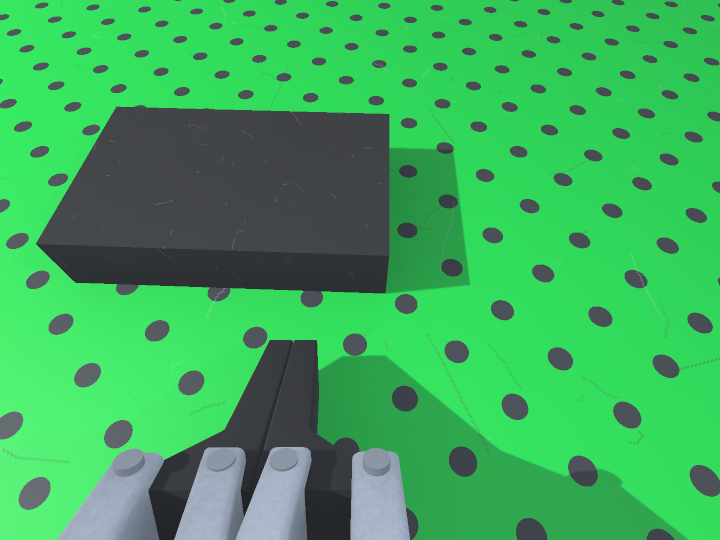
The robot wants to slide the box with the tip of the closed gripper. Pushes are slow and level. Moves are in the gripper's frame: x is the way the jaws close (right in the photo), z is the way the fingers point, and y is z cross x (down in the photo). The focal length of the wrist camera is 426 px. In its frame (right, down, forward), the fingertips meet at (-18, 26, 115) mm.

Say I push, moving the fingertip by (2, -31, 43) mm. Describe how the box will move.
It slides, and turns counterclockwise by about 20° (seen from above).

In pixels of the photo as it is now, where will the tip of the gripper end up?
(314, 219)

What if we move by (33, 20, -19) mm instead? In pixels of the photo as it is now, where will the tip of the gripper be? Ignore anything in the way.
(423, 481)

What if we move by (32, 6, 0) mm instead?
(413, 386)
